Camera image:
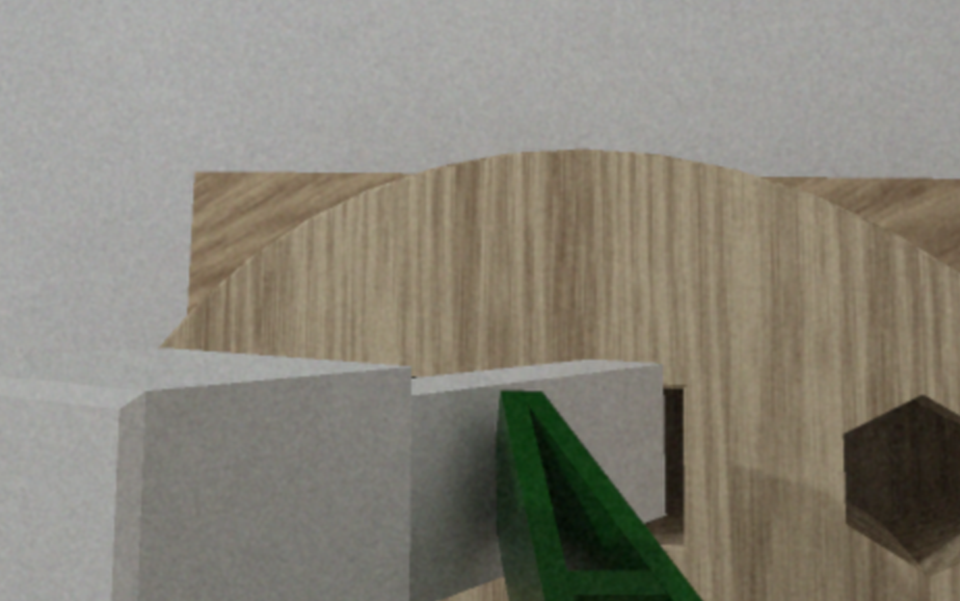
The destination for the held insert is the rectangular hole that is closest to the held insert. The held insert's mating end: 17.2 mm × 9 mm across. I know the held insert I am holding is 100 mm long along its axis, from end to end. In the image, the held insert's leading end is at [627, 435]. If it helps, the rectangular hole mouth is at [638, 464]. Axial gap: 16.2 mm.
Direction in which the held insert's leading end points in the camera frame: [0.59, 0.13, 0.80]
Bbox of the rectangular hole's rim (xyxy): [593, 384, 685, 547]

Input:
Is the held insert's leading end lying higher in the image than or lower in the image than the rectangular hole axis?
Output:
Higher

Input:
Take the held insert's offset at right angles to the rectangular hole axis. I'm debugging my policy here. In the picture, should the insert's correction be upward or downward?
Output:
Downward
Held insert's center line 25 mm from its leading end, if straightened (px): [616, 457]
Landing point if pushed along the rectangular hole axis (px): [633, 424]

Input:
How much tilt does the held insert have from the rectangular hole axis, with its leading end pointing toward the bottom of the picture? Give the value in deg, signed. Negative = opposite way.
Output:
-1
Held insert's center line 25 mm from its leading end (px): [534, 456]
